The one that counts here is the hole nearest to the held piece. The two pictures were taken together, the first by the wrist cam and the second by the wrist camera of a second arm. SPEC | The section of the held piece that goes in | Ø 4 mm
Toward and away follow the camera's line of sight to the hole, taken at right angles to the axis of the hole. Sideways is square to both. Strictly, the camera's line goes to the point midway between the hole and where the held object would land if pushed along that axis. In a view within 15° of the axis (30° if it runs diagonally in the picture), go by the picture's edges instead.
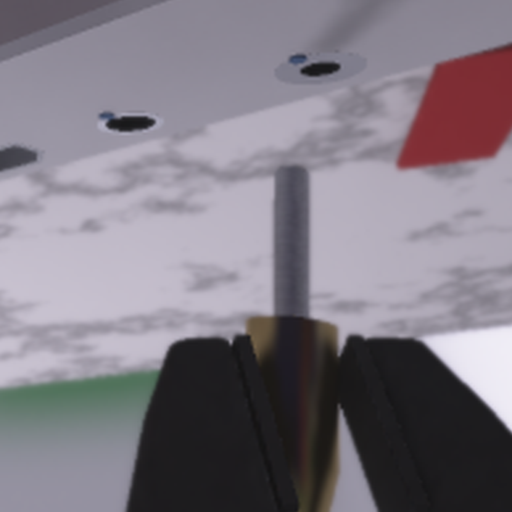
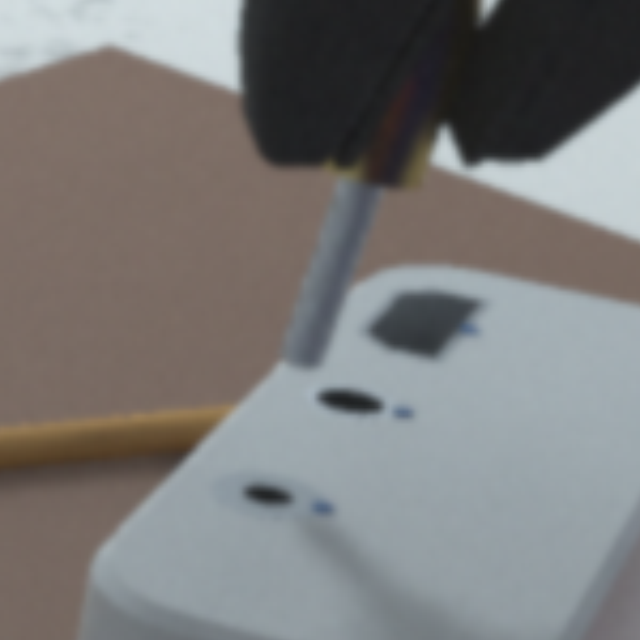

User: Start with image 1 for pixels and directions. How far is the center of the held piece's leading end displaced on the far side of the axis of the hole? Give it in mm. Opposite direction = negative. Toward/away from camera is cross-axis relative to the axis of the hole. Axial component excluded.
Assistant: 3.3

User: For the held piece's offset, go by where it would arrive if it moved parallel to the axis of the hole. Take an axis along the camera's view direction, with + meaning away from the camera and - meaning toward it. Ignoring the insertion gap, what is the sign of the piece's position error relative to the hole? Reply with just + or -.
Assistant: +

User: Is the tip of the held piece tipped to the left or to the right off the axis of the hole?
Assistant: Right

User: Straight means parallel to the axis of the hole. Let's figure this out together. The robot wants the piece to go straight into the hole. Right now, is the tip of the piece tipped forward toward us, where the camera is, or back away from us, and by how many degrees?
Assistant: Back away from us, 3 degrees.

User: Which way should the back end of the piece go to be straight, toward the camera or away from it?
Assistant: Away from the camera, by 3°.

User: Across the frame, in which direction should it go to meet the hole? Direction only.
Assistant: right

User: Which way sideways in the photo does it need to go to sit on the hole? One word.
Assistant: right

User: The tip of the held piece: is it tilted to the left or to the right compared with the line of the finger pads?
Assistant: Right

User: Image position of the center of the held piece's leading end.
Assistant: (292, 168)

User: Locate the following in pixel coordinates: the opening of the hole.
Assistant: (320, 68)

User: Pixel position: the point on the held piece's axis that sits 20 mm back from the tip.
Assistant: (291, 343)

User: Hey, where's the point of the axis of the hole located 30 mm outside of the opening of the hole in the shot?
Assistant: (360, 332)

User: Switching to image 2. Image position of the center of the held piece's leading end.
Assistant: (299, 364)

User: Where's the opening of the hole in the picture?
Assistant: (267, 495)

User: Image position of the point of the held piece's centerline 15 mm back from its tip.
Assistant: (354, 204)

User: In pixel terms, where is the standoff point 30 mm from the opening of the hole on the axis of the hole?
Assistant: (335, 172)

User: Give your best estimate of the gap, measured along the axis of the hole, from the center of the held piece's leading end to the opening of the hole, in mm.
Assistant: 10.6

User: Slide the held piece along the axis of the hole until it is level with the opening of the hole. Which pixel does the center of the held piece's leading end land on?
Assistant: (276, 472)

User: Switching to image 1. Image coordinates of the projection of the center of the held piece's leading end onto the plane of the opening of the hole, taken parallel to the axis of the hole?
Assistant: (280, 83)
